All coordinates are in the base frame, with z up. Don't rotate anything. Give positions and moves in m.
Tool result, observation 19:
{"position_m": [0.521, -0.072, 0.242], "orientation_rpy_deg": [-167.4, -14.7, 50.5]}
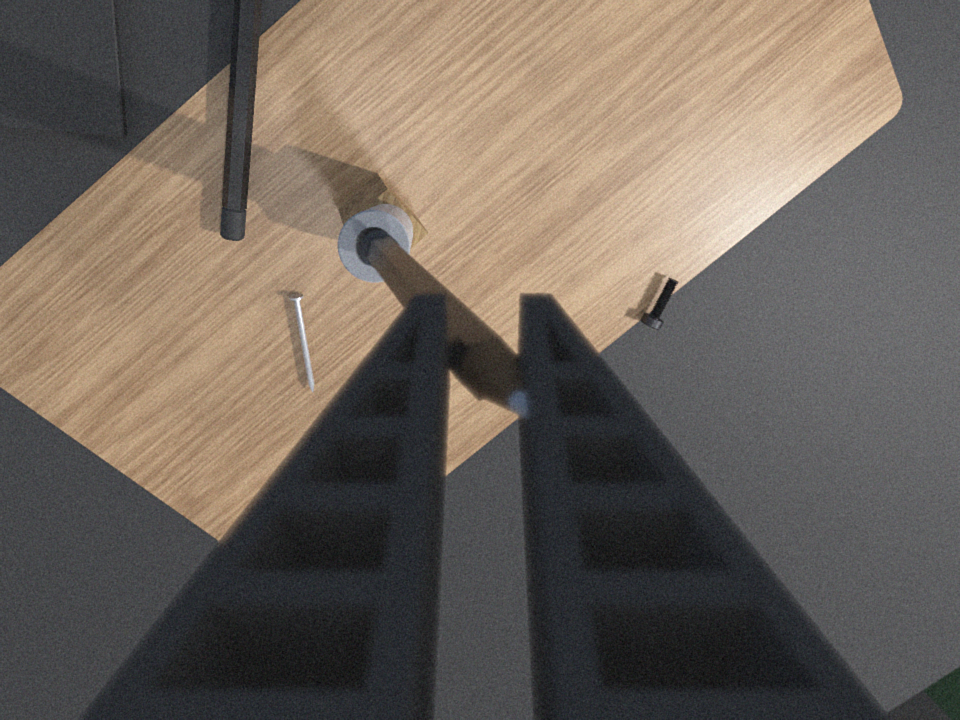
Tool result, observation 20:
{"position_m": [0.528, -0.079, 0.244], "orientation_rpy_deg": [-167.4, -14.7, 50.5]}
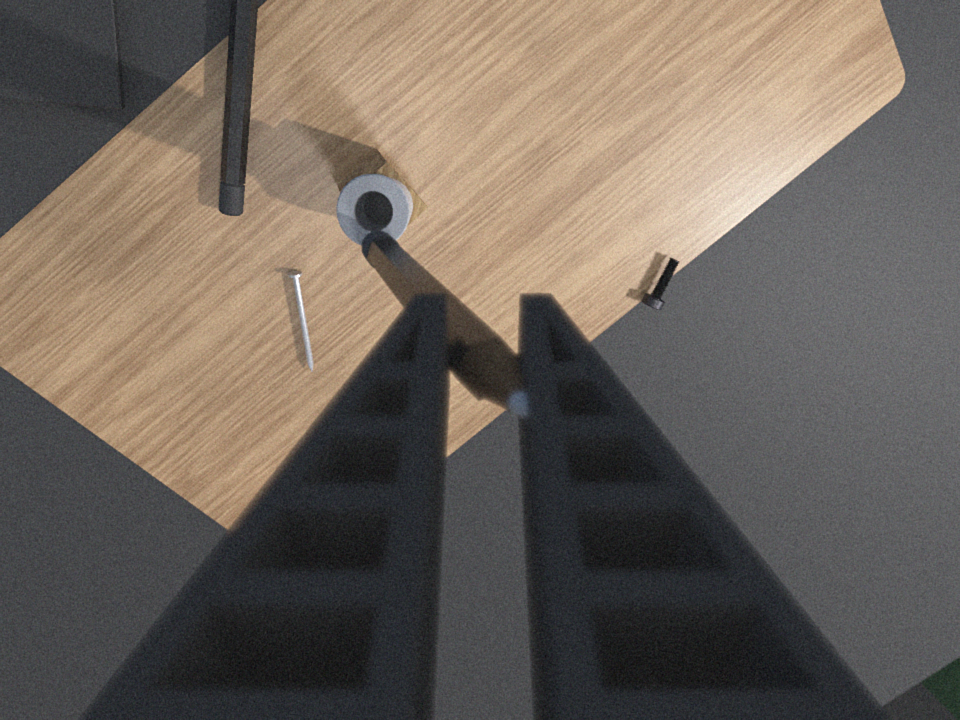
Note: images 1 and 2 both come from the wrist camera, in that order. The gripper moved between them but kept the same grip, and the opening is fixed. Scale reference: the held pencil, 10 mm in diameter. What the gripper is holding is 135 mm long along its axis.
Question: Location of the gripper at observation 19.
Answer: [0.521, -0.072, 0.242]
